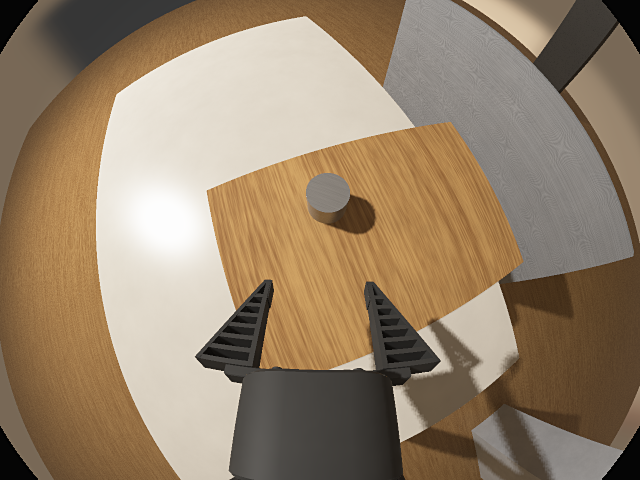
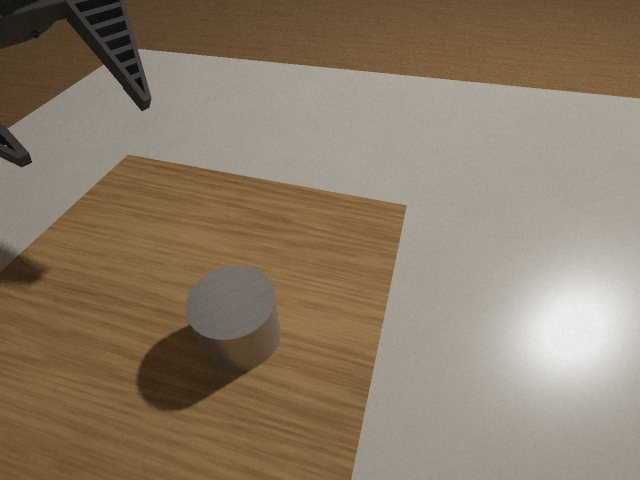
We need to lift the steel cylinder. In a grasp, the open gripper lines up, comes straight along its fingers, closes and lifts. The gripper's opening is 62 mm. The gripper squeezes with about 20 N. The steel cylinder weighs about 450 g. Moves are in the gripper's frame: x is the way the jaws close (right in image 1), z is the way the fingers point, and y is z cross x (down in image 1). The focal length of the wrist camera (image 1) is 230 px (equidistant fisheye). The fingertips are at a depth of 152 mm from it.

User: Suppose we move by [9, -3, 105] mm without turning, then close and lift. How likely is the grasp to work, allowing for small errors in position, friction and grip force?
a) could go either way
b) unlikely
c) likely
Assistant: a
